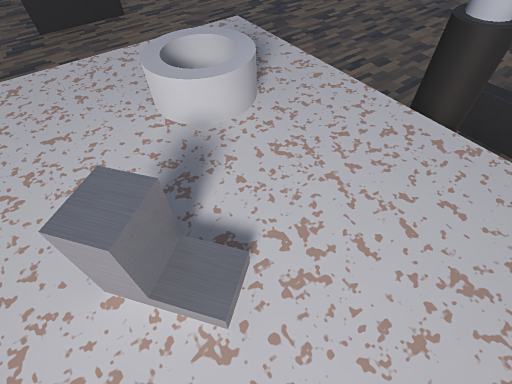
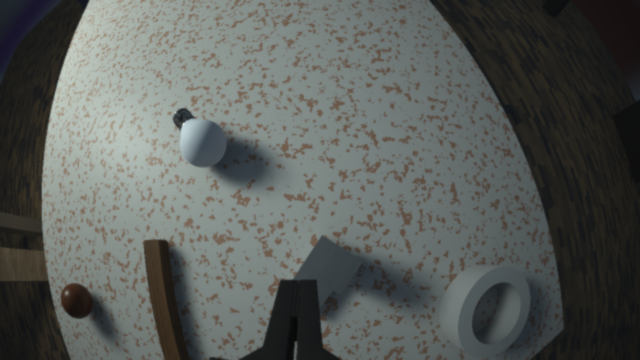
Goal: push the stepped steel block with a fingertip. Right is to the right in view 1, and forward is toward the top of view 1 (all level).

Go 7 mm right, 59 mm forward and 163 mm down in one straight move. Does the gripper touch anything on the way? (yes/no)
yes
